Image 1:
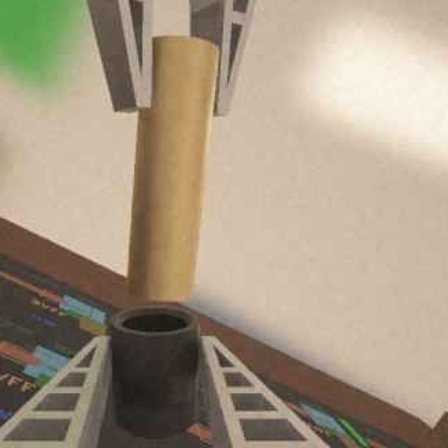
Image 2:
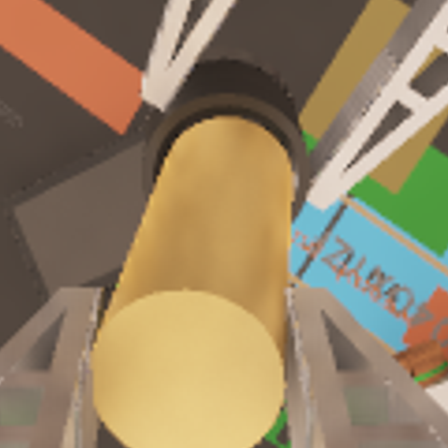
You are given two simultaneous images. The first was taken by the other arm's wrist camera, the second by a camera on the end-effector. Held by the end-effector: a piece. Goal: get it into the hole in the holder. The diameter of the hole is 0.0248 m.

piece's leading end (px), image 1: (159, 292)
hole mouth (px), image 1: (154, 319)
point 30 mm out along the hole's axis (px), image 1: (154, 239)
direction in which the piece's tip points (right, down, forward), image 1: [-0.08, 0.96, 0.25]
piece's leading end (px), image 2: (227, 180)
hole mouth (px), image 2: (226, 176)
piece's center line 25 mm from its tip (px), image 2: (218, 226)
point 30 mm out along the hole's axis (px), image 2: (230, 232)
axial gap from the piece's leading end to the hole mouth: 11.1 mm
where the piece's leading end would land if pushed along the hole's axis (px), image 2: (226, 161)
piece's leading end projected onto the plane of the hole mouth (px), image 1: (159, 321)

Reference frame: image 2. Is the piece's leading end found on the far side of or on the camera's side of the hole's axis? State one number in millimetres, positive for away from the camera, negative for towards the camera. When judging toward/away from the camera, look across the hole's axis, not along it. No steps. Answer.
-3.0

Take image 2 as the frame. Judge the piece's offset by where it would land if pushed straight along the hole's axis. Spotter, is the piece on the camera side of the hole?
Yes

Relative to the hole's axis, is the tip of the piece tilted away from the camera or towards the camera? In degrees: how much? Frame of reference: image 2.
1.4 degrees away

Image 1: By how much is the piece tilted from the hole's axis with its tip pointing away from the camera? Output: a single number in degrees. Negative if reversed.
-2.1
